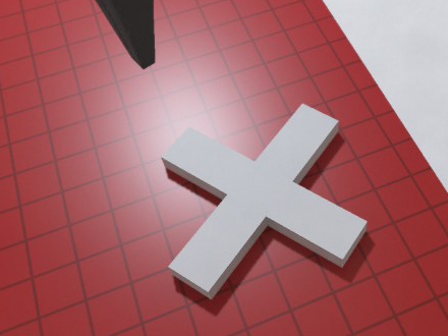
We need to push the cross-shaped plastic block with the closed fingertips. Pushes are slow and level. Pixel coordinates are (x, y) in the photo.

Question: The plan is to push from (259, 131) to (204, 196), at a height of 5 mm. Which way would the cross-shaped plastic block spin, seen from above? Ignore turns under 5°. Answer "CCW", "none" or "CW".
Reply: CCW
